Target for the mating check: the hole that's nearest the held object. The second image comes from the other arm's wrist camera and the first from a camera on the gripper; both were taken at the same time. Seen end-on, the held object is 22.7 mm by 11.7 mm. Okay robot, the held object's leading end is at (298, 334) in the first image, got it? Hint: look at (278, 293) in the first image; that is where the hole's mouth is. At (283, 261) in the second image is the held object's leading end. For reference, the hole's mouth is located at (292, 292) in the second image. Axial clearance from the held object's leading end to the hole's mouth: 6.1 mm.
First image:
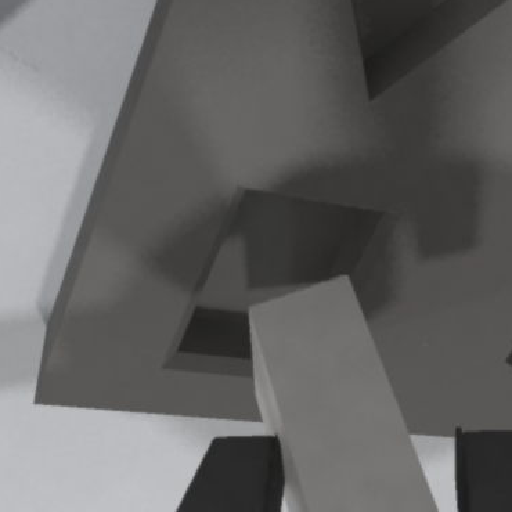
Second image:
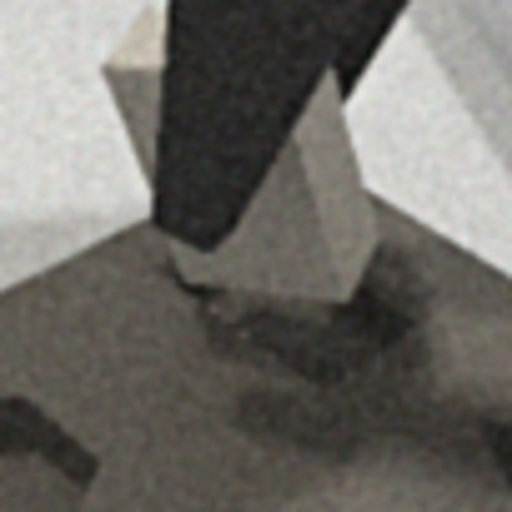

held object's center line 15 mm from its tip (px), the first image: (337, 455)
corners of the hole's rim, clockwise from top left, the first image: (246, 197), (386, 221), (306, 375), (176, 361)
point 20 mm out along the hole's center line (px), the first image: (292, 436)
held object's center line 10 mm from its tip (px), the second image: (264, 205)
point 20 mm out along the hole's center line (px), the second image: (300, 167)
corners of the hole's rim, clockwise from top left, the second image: (166, 268), (266, 215), (420, 315), (322, 380)
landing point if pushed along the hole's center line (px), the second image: (281, 298)
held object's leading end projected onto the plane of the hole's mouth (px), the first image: (293, 295)
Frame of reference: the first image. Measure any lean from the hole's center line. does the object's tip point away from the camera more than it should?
no
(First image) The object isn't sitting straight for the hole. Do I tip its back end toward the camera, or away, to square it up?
Toward
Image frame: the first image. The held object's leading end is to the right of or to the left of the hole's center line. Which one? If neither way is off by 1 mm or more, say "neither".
right
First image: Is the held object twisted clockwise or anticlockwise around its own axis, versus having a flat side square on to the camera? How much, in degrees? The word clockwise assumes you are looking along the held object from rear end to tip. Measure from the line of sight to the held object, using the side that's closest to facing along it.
clockwise, 8°
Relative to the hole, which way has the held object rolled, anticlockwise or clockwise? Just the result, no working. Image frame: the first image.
anticlockwise
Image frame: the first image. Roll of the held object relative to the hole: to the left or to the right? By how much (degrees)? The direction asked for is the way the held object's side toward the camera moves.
left, 22°
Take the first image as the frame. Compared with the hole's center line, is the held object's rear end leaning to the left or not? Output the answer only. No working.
no
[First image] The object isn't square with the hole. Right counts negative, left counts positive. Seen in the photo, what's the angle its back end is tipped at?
-11°
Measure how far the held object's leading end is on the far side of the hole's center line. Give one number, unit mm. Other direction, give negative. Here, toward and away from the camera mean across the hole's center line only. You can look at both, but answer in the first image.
0.9
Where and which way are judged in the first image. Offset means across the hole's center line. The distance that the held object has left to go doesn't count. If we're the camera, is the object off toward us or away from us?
away from us
